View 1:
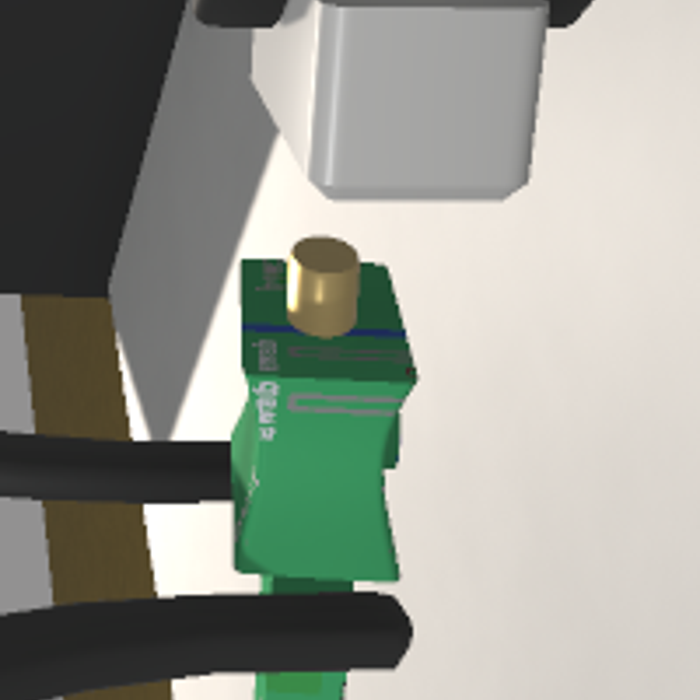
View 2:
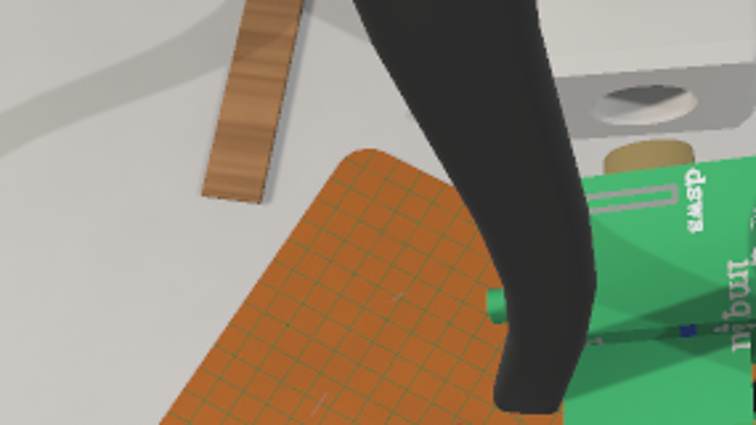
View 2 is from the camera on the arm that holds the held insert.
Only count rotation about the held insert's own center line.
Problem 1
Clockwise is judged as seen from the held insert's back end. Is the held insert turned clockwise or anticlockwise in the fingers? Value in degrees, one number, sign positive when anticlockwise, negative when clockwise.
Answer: 16
